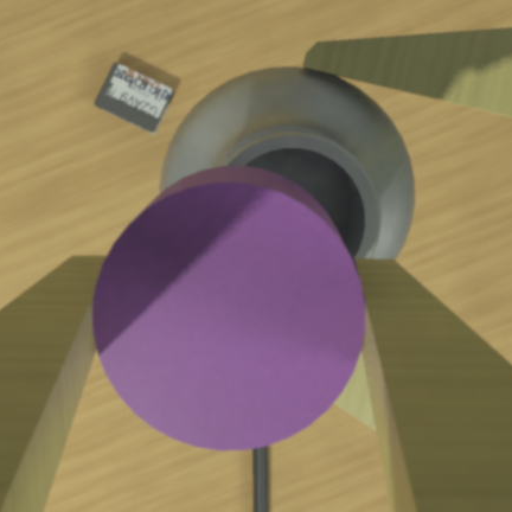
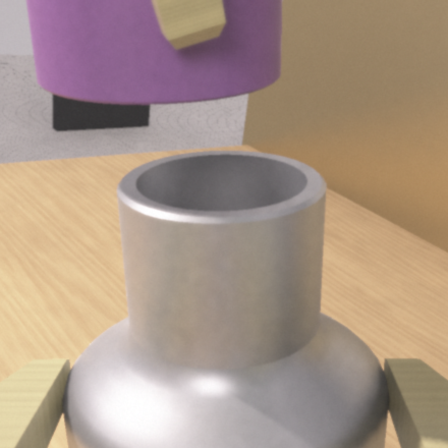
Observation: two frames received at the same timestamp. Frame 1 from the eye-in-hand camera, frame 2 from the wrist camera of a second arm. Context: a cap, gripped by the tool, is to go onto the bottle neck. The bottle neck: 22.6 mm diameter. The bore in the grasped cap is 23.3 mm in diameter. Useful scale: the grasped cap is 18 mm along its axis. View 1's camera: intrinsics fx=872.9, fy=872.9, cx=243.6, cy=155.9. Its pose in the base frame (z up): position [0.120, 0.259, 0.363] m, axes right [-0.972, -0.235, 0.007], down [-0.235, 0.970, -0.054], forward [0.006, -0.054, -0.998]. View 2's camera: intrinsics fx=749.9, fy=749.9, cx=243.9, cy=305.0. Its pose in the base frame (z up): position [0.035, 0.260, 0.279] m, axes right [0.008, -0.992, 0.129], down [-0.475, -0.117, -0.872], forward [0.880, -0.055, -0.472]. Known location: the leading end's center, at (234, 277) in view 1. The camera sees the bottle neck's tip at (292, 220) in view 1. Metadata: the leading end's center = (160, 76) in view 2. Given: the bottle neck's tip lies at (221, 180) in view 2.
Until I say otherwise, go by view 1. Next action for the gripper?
Shift the cap 7 mm right and 5 mm up in the image. Then slide it straight on.
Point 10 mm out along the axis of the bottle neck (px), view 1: (294, 234)
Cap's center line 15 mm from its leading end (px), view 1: (229, 310)
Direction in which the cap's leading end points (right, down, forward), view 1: [0.02, -0.08, 1.00]
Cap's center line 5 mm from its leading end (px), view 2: (157, 27)
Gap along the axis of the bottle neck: 10 mm
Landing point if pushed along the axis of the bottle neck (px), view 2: (165, 164)
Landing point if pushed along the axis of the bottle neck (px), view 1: (237, 260)
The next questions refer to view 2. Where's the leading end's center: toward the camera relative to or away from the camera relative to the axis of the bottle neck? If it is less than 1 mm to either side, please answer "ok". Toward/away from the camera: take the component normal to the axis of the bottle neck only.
Away
